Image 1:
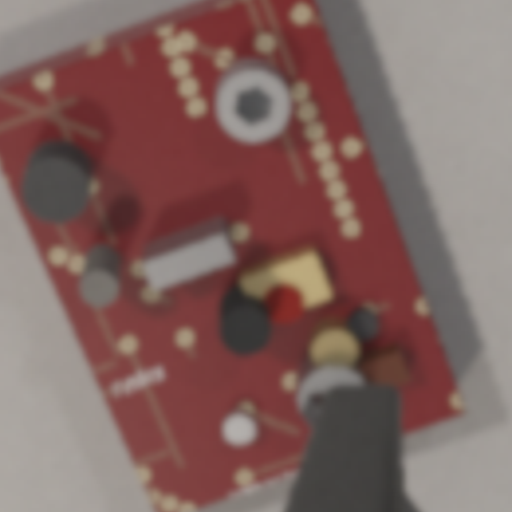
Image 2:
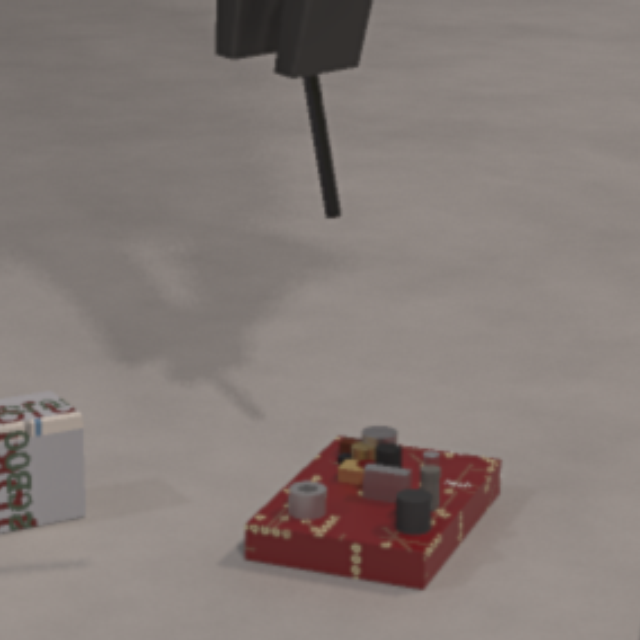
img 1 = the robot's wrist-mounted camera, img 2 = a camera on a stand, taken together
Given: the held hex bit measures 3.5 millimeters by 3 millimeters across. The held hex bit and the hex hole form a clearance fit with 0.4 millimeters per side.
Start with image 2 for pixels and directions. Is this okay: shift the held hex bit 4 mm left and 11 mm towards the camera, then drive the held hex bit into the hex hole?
No. Tilt the held hex bit's tail end 10.3° right and 3.7° towards the camera, pivoting on its tip. Twist it 16.4° counterclockwise, as seen from its tail end. Then make that move, and push it straight in.
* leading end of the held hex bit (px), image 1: [319, 408]
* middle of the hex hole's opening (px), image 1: [253, 106]
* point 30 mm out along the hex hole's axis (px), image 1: [263, 193]
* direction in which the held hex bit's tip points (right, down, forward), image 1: [-0.24, -0.32, 0.92]
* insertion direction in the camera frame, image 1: [-0.06, -0.39, 0.92]
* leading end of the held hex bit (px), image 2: [334, 217]
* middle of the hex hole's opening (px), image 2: [307, 488]
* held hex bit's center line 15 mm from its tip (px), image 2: [321, 140]
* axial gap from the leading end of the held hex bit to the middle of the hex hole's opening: 53 mm
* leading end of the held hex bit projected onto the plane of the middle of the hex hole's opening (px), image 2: [329, 468]
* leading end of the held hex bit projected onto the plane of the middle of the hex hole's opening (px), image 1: [290, 208]

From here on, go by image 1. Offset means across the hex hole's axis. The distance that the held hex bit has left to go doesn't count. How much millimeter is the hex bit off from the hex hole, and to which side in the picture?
2 mm to the right

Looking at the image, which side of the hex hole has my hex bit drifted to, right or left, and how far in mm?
Right, 2 mm
